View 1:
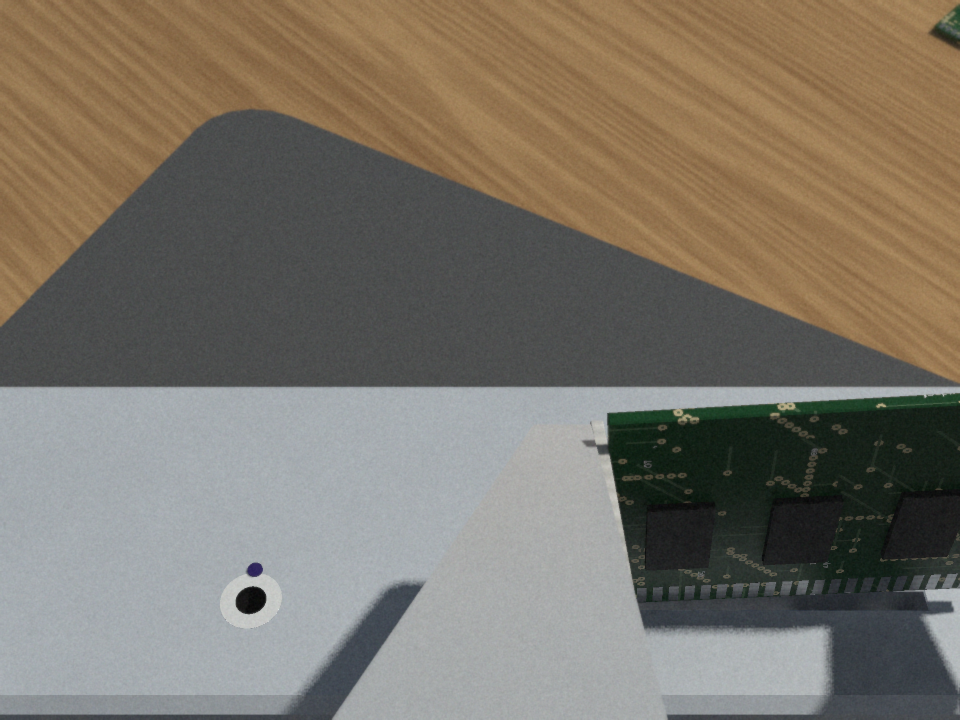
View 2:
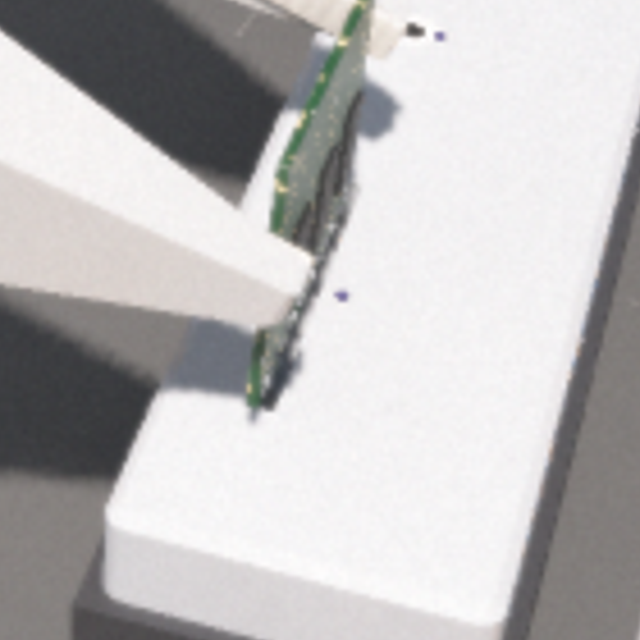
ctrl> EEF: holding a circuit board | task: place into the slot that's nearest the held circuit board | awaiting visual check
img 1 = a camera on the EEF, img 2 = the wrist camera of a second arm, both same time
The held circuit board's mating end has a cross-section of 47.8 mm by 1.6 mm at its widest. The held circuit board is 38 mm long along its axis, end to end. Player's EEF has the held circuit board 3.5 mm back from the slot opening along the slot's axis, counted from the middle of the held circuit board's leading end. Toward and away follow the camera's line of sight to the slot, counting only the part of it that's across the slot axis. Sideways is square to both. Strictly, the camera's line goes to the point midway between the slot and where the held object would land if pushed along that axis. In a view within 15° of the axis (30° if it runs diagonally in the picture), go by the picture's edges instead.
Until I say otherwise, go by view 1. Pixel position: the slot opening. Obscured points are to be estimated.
[738, 600]

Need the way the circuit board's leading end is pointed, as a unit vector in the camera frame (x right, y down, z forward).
[0.09, 0.65, 0.76]

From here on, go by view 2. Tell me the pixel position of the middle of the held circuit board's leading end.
[297, 302]

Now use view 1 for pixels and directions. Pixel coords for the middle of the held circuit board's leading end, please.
[797, 590]

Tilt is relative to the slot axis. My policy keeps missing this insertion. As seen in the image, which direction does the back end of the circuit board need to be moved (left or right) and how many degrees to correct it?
Right, 5 degrees

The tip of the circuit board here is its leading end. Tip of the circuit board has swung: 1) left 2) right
2

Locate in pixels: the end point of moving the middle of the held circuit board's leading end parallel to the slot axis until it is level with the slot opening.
[791, 603]

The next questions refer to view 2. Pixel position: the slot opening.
[311, 289]

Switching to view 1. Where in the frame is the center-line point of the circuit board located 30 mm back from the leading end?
[832, 453]

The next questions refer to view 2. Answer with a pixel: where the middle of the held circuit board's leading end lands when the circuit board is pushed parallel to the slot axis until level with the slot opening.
[295, 321]

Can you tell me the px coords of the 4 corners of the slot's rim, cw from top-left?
[344, 179], [362, 184], [274, 411], [254, 406]

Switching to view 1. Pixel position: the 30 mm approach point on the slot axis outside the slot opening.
[787, 469]

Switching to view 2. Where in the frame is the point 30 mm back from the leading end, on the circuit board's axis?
[323, 119]

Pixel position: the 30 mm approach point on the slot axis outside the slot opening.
[330, 121]

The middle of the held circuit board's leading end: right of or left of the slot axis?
left

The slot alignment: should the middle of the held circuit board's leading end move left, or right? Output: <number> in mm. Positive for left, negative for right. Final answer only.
-1.7

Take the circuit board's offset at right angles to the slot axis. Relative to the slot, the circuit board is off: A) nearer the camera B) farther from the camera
A
